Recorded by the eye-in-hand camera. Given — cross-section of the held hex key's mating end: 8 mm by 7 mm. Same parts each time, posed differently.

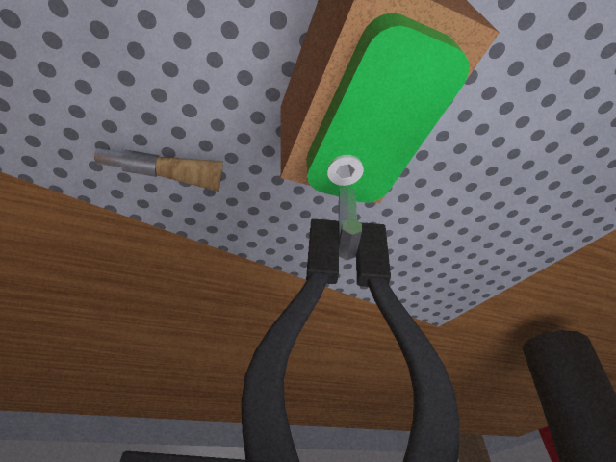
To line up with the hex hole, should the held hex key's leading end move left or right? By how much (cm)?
Right, 0.08 cm

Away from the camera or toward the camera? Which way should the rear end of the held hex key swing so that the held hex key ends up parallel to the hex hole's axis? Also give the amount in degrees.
Away, 2°

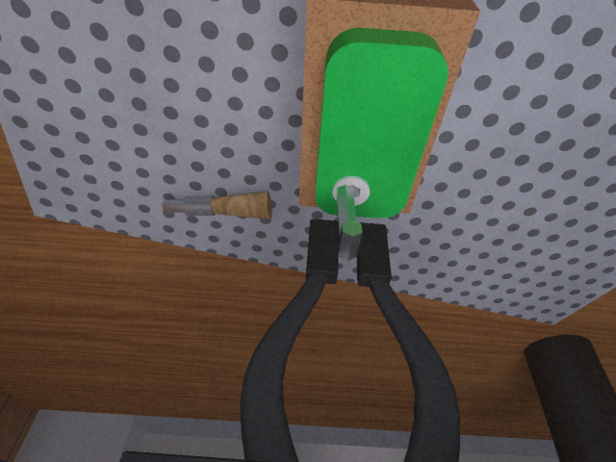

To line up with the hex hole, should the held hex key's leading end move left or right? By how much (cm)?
Right, 0.28 cm

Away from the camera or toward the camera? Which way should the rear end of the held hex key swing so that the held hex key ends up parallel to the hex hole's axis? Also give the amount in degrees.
Toward, 2°

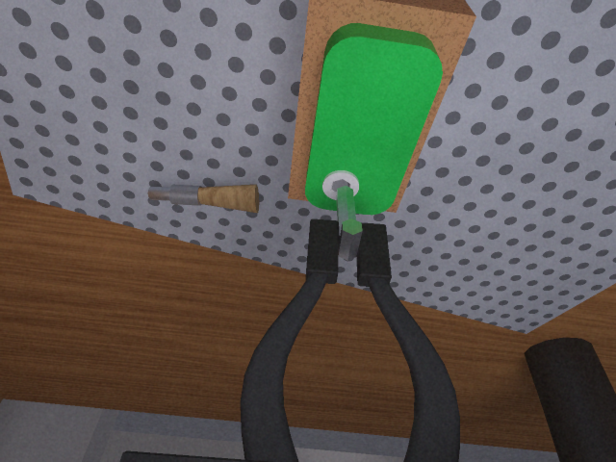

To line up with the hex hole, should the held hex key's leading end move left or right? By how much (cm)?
Left, 0.16 cm

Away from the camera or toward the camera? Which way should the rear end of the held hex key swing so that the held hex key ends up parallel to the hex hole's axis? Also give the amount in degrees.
Toward, 1°

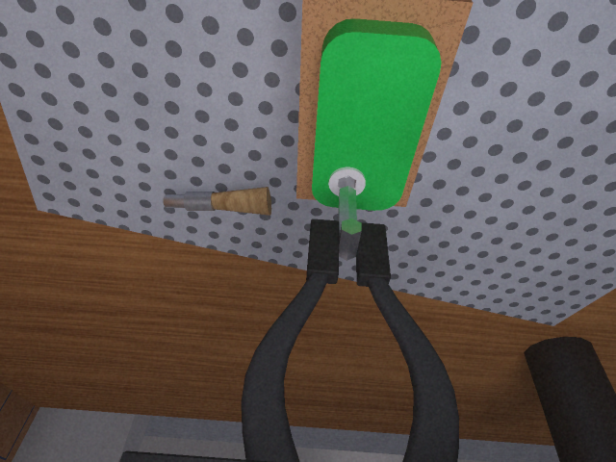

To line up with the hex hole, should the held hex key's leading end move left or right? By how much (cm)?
0.00 cm

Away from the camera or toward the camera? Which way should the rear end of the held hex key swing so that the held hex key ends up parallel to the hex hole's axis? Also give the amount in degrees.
0°

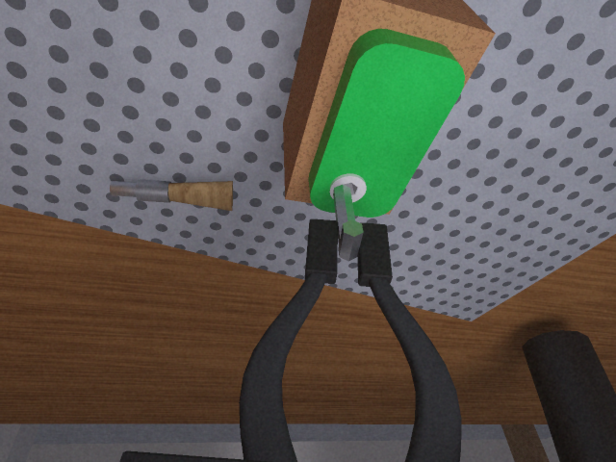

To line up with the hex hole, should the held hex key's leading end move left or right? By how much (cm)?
Right, 0.28 cm

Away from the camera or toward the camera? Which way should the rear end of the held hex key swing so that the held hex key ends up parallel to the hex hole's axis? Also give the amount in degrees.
Toward, 1°

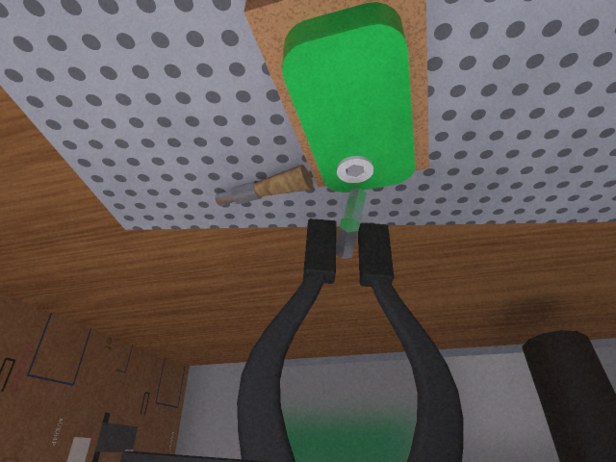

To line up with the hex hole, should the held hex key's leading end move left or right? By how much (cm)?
Left, 0.05 cm

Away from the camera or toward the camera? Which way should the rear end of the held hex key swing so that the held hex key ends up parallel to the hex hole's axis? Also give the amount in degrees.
Away, 15°

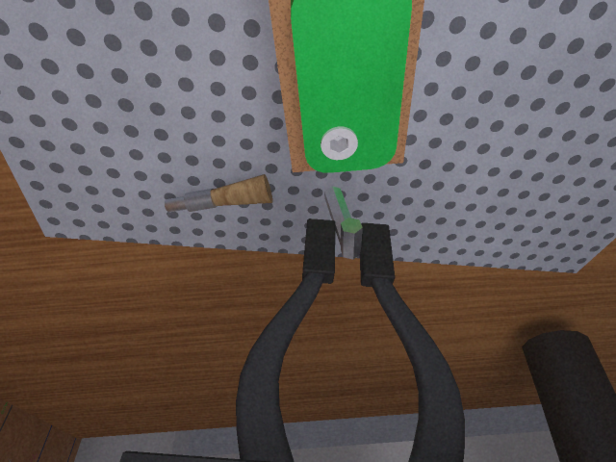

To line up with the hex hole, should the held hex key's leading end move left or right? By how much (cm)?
Right, 0.61 cm
